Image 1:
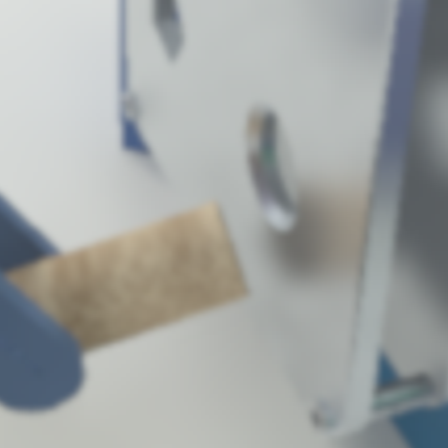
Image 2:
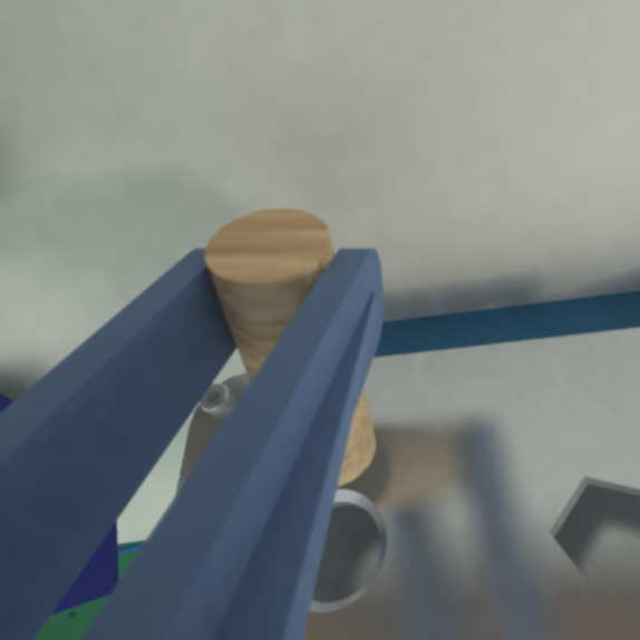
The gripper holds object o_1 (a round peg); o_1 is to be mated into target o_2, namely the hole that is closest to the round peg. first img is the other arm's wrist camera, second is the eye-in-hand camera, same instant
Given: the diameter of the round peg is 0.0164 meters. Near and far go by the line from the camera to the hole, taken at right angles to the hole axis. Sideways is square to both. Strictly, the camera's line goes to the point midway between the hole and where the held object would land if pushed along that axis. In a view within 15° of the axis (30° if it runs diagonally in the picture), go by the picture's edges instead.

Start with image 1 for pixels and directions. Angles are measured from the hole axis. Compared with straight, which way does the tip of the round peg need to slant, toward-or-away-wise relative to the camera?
Away from the camera
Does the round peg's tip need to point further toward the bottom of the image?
Yes
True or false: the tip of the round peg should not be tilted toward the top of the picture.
True
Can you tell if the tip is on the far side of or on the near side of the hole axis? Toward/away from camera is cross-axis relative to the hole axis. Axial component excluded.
far side
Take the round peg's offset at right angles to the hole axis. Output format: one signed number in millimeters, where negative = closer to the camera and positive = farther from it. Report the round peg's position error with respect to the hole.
10.6
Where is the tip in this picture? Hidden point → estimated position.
(232, 248)
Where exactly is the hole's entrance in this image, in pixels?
(270, 166)
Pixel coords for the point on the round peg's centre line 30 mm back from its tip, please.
(55, 310)
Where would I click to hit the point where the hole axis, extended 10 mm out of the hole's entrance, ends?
(210, 178)
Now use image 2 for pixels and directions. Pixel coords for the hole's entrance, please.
(329, 548)
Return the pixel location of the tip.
(328, 450)
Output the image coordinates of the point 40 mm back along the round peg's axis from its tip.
(277, 275)
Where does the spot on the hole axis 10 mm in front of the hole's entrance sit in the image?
(303, 535)
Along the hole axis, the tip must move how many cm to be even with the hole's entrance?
0.56 cm
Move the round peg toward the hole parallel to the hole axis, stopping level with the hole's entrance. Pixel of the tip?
(341, 459)
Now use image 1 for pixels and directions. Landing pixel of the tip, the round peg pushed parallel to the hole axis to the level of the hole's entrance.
(264, 241)
